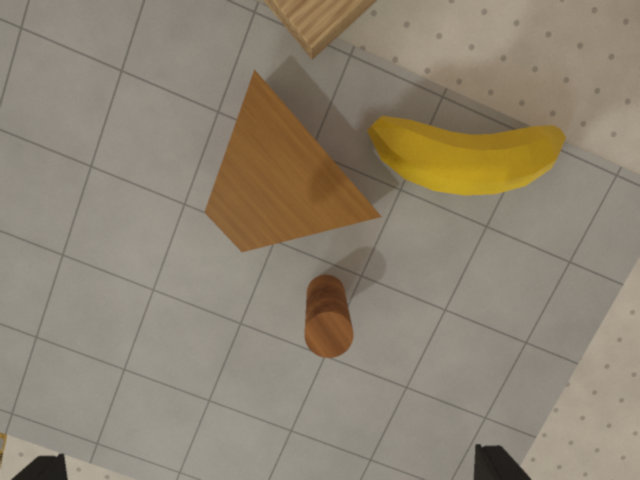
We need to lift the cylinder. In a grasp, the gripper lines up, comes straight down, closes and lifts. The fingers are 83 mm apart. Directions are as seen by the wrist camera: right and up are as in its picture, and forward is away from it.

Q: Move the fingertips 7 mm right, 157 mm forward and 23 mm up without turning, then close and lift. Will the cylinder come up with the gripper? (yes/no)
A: no

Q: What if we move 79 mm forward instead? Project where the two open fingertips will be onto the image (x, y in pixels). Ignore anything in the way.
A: (182, 367) and (404, 363)

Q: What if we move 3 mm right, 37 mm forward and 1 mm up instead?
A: (151, 405) and (442, 399)

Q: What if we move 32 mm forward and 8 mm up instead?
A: (132, 384) and (434, 378)

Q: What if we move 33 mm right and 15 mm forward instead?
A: (243, 441) and (592, 433)

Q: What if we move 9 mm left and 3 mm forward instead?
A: (31, 466) and (425, 457)

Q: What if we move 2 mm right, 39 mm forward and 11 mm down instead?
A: (149, 442) and (437, 436)
